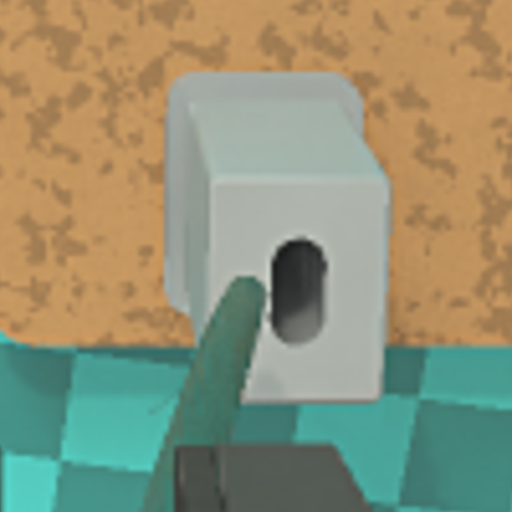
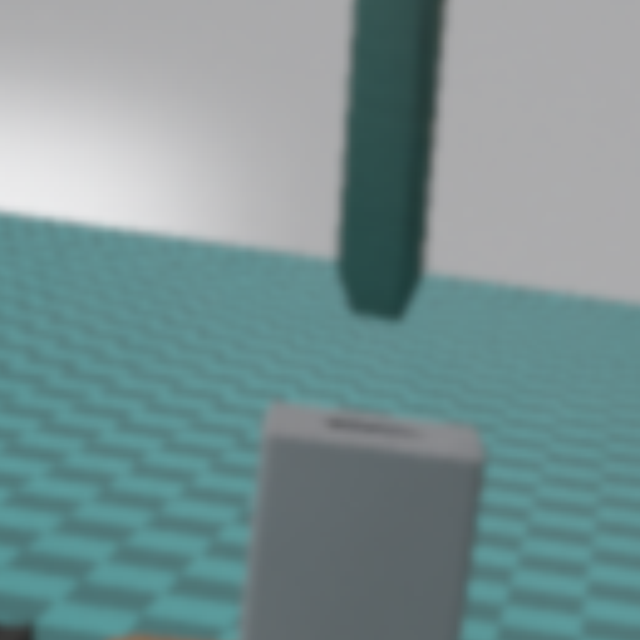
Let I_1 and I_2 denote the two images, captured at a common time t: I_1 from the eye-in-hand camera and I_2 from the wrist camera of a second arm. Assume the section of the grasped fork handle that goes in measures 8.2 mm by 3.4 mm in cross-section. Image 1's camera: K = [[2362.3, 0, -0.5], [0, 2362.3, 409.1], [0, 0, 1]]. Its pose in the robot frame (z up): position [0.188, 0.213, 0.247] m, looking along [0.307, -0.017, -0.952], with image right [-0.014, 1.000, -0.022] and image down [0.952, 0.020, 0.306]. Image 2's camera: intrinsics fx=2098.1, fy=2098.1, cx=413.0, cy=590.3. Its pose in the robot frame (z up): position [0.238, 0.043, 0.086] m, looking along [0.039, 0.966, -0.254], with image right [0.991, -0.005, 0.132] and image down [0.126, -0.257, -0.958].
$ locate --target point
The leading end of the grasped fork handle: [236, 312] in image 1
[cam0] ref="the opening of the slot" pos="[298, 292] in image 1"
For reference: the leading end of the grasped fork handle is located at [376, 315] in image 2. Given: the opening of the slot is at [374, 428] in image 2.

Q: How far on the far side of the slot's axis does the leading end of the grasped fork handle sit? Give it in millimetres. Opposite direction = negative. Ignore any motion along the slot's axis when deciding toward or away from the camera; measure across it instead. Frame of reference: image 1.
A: -3.3
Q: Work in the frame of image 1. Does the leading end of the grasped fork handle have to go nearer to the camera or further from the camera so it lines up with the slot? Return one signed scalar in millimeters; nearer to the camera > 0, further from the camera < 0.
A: -3.3
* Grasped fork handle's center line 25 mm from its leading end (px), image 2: [397, 25]
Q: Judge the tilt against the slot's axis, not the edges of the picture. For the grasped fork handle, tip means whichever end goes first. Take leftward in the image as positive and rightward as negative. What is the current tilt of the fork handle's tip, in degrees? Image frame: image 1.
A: -7°
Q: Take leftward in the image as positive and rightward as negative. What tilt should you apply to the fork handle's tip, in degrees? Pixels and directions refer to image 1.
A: 7°
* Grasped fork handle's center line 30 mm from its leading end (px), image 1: [207, 403]
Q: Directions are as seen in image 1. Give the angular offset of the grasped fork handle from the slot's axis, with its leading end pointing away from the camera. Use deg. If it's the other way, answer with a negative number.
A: 6
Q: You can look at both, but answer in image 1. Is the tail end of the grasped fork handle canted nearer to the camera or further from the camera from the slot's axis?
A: Nearer
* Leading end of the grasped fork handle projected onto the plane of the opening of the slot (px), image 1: [226, 277]
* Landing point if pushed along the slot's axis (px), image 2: [360, 439]
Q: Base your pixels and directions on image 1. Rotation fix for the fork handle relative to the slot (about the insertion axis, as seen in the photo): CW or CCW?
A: CCW
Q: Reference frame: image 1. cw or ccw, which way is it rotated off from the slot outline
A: cw
